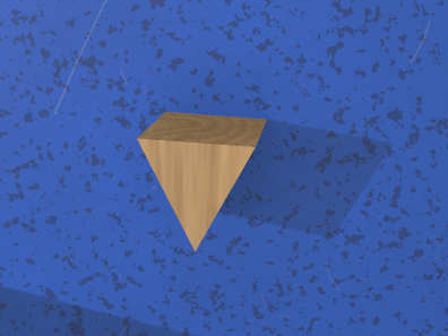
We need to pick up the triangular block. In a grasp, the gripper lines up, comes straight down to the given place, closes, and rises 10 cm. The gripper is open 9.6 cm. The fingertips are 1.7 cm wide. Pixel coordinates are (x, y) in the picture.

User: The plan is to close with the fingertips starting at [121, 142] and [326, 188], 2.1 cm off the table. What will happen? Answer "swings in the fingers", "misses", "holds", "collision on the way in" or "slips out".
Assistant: holds
